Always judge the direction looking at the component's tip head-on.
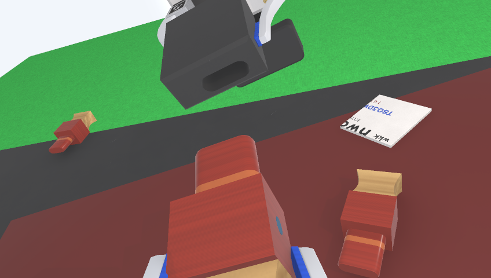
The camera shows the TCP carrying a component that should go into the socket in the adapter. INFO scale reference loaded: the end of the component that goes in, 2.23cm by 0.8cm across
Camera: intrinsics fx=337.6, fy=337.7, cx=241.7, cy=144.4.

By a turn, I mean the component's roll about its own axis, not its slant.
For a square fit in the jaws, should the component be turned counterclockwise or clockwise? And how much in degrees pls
22 deg counterclockwise
